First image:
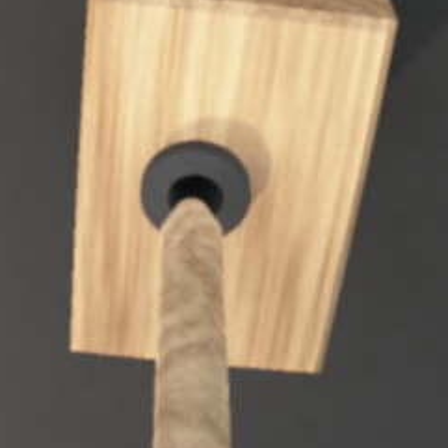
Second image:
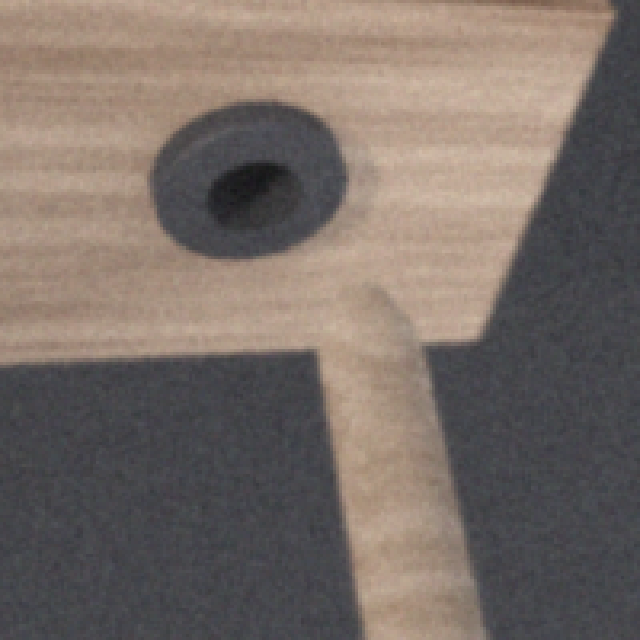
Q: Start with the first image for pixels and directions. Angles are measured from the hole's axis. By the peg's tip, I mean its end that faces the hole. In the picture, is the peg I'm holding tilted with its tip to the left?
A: Yes
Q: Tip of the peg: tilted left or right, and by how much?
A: Left by 2°
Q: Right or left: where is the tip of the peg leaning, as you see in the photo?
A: left
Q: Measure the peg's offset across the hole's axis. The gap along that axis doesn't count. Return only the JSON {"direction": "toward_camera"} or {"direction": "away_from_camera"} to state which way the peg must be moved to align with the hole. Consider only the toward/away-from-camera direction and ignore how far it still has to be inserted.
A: {"direction": "away_from_camera"}
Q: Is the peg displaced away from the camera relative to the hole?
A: No
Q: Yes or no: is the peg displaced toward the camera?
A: Yes
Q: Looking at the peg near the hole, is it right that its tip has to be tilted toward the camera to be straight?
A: No
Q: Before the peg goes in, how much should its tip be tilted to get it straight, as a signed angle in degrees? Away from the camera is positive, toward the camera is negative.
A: +5°
